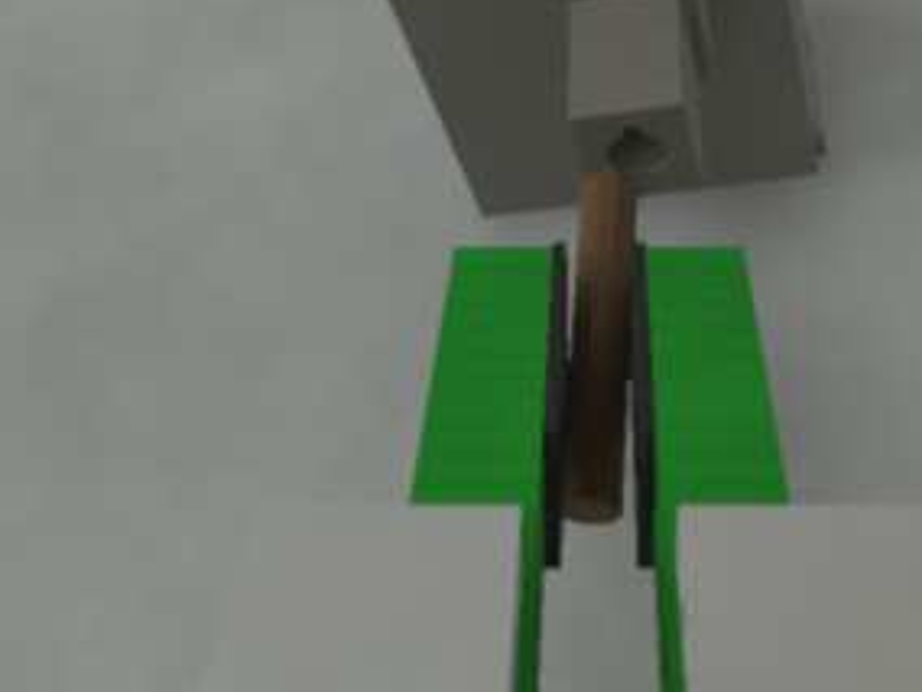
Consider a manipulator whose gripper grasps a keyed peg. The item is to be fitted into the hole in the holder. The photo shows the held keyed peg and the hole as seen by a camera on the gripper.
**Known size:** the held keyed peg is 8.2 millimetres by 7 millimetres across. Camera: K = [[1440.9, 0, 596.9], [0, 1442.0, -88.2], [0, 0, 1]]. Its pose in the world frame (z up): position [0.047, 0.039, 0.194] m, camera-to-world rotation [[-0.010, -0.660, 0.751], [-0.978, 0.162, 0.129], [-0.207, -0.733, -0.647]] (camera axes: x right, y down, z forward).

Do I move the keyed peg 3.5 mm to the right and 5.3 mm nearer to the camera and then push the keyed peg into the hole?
Not yet. Tilt the keyed peg's tail end 3.7 degrees to the right and 7.1 degrees nearer to the camera, pivoting on its leading end. Roll it 12.0 degrees anticlockwise, as seen from its tail end. Then make that move, and slide it straight in.
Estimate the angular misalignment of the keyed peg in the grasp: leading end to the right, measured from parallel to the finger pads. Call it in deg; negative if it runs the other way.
3.5
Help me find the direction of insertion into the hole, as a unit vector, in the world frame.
[1.00, -0.01, 0.00]
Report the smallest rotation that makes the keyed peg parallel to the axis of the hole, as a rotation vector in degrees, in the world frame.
[0, 6, 5]
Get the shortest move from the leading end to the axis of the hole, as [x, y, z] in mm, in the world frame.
[0.0, -4.4, 4.6]
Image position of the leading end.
[610, 185]
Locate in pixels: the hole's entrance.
[637, 154]
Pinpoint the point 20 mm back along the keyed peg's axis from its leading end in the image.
[600, 335]
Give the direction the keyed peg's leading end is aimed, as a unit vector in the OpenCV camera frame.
[0.06, -0.75, 0.66]
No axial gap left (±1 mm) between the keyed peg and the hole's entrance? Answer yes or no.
Yes
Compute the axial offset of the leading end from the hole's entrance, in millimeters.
0.6
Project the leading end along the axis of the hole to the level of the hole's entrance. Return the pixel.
[610, 181]
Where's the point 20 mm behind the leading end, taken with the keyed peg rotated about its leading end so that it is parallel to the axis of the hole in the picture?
[611, 324]
